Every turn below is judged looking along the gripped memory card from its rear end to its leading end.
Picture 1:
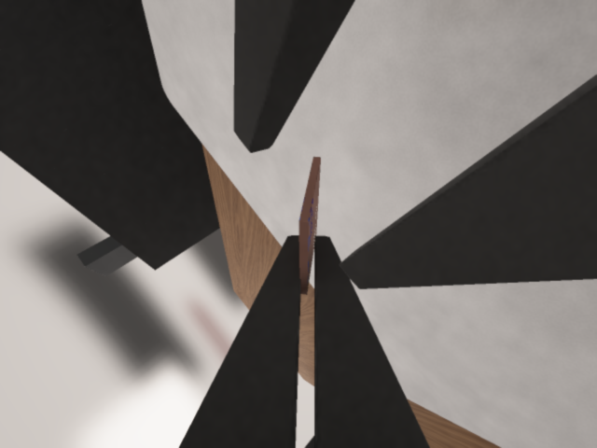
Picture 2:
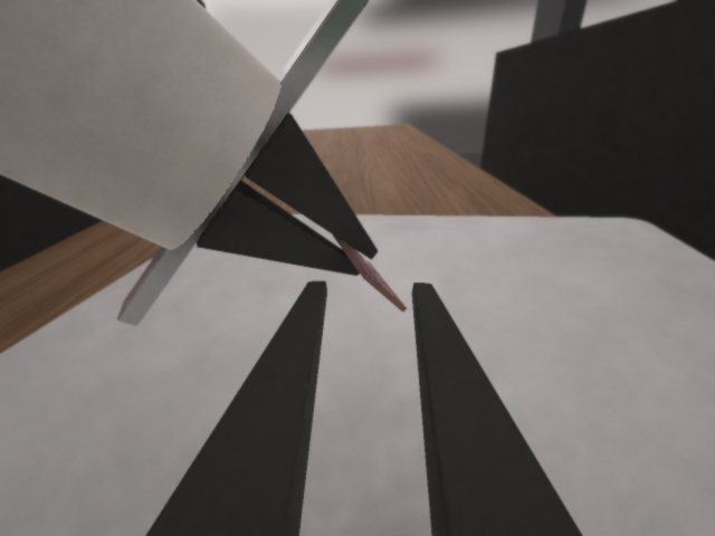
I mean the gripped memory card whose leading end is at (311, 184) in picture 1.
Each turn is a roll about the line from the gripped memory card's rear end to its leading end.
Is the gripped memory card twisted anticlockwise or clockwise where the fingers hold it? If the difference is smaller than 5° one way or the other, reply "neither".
Anticlockwise

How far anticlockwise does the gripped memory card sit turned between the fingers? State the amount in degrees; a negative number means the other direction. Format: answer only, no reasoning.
7
